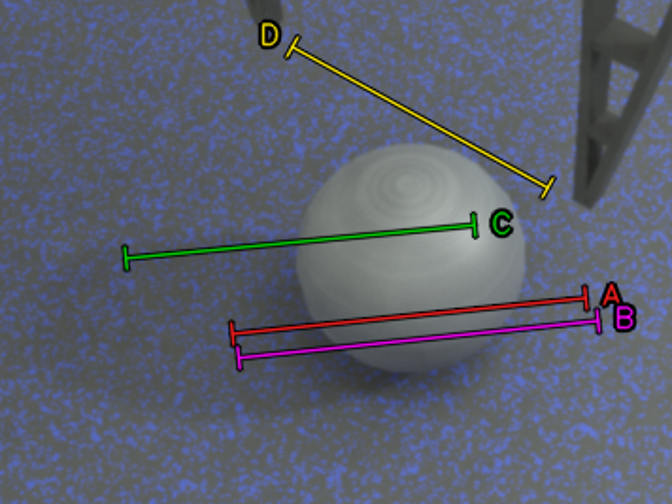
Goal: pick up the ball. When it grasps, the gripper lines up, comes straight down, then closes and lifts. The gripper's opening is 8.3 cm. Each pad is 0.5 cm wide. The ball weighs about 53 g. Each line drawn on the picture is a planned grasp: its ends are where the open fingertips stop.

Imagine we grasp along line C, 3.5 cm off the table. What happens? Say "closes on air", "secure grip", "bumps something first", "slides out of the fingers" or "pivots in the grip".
bumps something first
